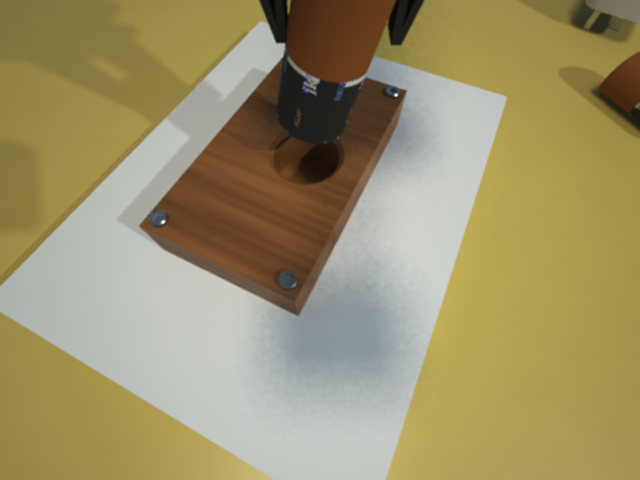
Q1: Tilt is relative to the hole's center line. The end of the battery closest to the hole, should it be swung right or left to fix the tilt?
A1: It should be swung right.

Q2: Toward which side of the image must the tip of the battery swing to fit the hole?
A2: Right

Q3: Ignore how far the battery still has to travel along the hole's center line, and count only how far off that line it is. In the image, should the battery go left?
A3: Yes

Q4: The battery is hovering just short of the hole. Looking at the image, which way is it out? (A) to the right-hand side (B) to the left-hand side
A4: A
